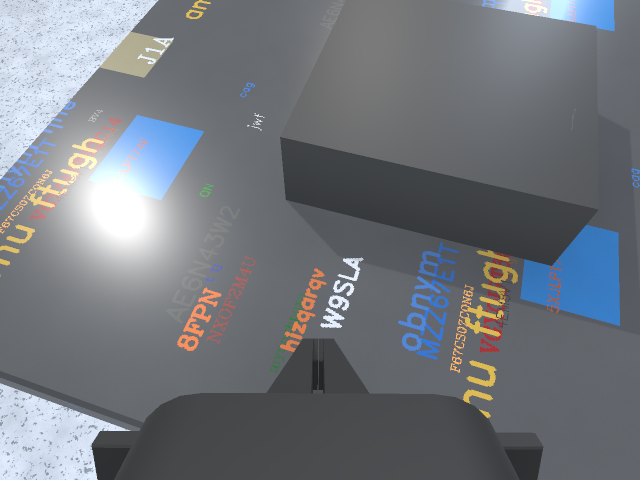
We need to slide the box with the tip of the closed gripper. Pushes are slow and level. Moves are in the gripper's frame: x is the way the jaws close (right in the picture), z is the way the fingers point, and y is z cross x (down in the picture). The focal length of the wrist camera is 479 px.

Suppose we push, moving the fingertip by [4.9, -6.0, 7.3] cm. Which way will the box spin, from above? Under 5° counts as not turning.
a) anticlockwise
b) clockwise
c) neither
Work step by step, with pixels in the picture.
The push goes from [318, 352] to [421, 161].
In the picture, it goes mostly up.
The center of mass is at [443, 111]. Projected to the push's height, it's at [437, 130].
The push's line passes through the center of mass.
Pushing up, through the center of mass, slides it with almost no turn.
Answer: c
